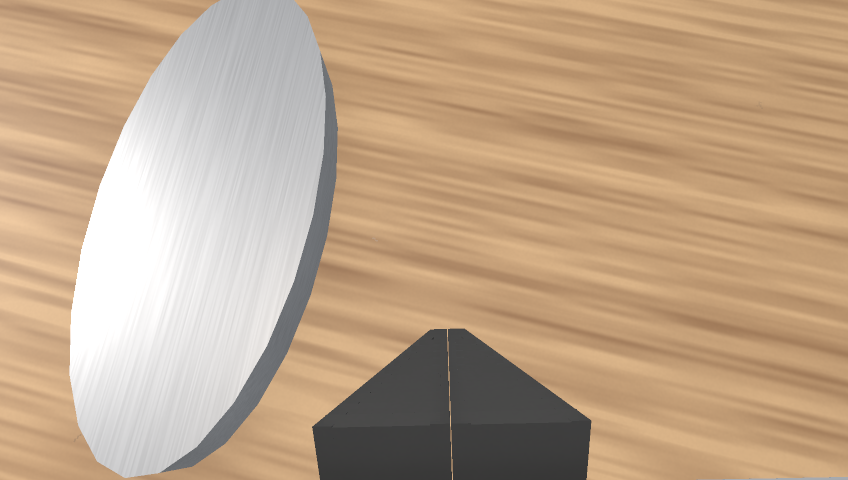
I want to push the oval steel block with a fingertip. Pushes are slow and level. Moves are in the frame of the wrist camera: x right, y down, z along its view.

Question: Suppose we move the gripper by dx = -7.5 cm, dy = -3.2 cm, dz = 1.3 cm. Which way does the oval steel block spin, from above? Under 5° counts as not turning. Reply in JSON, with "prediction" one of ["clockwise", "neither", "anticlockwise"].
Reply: {"prediction": "clockwise"}

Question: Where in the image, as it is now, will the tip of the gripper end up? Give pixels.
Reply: [164, 224]

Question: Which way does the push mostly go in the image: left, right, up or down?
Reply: left

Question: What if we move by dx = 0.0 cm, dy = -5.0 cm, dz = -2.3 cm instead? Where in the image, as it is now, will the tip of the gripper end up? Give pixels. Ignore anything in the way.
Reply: [452, 127]

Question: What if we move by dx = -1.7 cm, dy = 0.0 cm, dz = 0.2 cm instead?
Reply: [380, 352]

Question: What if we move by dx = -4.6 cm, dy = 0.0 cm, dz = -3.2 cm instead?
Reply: [208, 388]

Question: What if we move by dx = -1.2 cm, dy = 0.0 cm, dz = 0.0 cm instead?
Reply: [396, 354]
